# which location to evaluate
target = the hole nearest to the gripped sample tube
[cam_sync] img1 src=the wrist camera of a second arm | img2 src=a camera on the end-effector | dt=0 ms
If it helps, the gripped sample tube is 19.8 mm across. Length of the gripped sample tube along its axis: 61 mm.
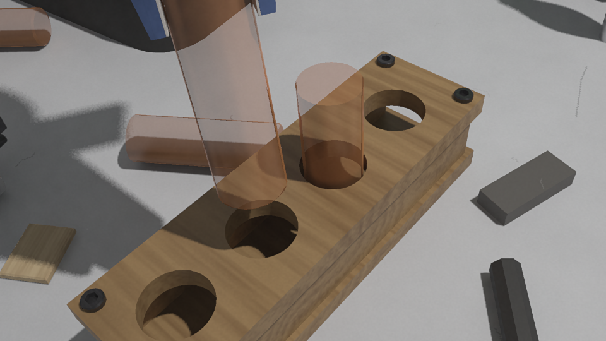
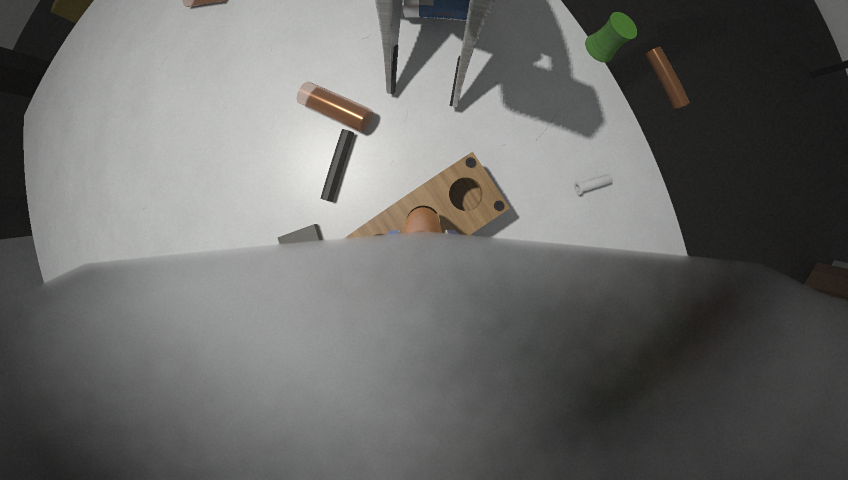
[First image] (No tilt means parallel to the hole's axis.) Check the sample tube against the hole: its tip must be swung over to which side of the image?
Left

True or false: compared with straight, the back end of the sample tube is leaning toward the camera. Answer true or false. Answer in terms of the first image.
false

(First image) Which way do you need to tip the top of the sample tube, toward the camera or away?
toward

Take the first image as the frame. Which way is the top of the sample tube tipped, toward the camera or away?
away
